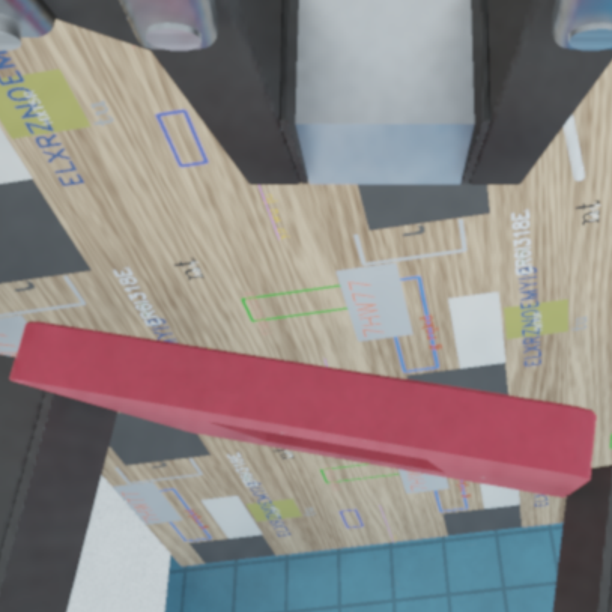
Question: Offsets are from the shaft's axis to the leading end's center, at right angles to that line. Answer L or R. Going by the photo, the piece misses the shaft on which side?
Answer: L

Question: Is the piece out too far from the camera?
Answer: No

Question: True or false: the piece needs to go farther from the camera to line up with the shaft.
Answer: True

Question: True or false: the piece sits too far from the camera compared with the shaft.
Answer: False

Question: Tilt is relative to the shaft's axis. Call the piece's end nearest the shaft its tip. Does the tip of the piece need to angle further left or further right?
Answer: Further left
